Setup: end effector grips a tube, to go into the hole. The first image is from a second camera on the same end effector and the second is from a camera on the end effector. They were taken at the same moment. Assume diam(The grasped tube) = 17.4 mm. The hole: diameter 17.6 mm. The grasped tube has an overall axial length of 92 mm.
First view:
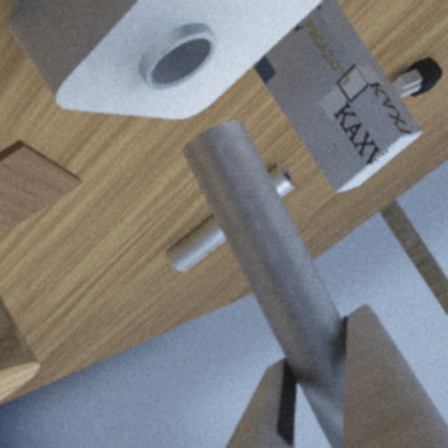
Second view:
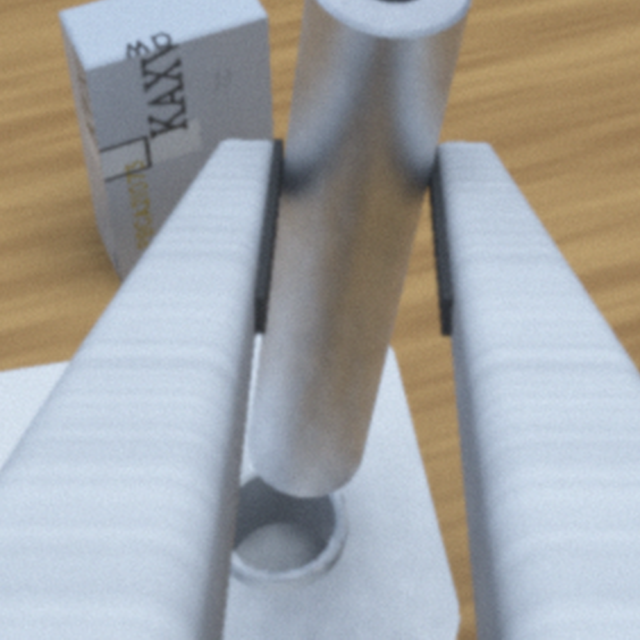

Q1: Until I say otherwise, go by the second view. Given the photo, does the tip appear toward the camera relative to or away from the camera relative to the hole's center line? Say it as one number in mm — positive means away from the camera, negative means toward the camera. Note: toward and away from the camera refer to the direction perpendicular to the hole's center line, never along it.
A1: 1
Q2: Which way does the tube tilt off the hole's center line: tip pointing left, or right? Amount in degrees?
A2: Left, 6°
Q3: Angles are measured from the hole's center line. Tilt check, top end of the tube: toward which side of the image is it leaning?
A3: Right
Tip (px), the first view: (213, 138)
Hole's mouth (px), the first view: (182, 63)
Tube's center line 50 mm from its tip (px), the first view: (301, 313)
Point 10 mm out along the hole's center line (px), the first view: (204, 96)
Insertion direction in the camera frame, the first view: [-0.55, -0.84, 0.03]
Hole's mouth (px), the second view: (280, 518)
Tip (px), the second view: (306, 444)
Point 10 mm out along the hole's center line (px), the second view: (278, 485)
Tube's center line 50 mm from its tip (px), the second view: (344, 232)
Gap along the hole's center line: 20 mm
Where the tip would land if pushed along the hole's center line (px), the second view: (307, 510)
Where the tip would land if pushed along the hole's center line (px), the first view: (172, 75)
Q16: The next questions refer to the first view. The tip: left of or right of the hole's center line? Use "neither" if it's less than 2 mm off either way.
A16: Left
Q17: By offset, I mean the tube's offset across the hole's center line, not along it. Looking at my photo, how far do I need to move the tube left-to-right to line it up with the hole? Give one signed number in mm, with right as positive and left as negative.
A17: +4 mm
